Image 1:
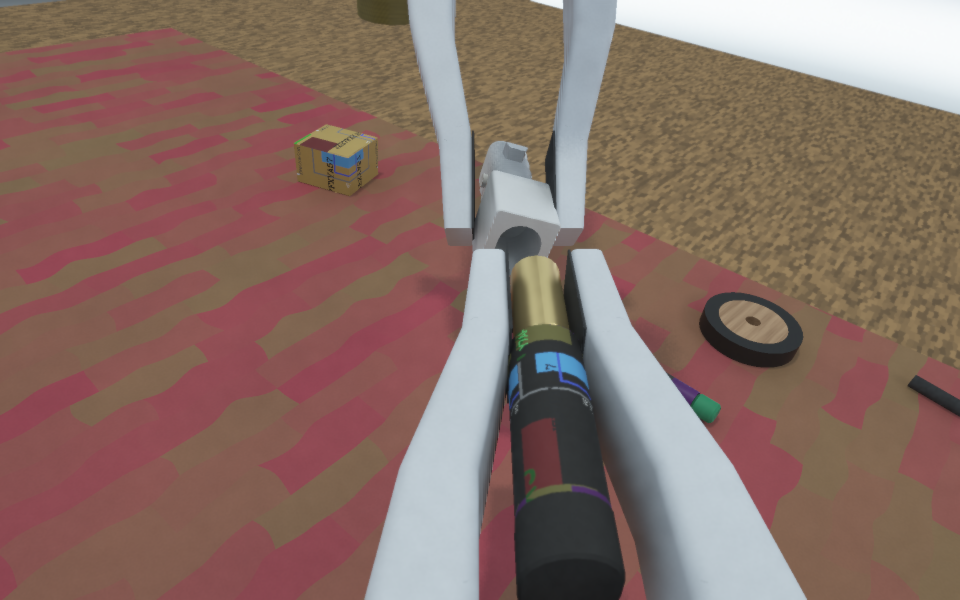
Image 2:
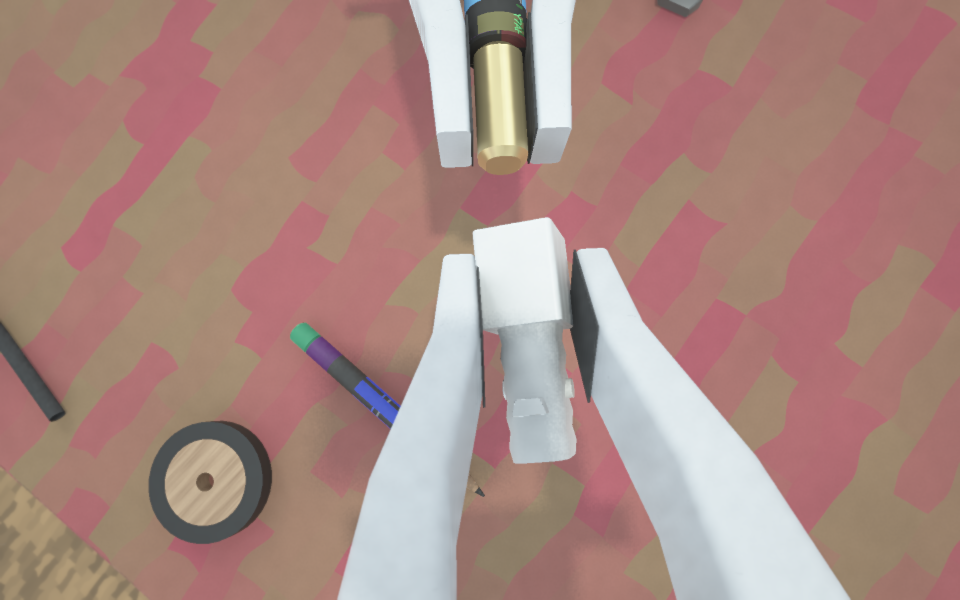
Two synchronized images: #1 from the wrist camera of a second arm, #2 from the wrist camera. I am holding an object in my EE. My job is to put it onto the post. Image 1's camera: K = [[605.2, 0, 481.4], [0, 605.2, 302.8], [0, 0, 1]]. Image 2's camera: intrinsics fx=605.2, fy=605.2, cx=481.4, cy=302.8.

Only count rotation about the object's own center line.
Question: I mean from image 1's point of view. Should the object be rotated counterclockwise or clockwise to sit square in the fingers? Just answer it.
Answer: Counterclockwise
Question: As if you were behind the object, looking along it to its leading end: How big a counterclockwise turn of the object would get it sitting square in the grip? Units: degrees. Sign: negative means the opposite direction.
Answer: -17
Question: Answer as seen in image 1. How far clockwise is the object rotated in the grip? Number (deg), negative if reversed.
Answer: 17
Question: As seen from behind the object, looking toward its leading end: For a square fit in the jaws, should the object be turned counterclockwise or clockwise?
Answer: Clockwise
